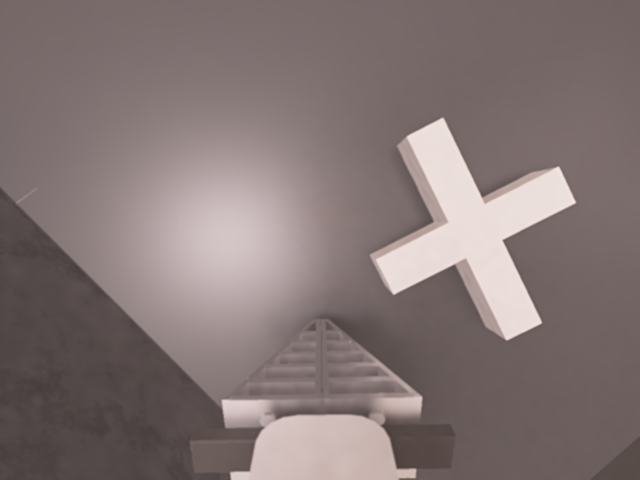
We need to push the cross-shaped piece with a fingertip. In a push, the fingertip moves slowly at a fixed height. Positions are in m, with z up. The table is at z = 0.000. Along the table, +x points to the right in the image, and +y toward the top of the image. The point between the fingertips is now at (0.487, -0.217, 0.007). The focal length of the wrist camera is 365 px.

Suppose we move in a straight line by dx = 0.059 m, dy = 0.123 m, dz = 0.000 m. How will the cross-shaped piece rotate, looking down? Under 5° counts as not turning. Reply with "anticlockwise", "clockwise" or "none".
clockwise
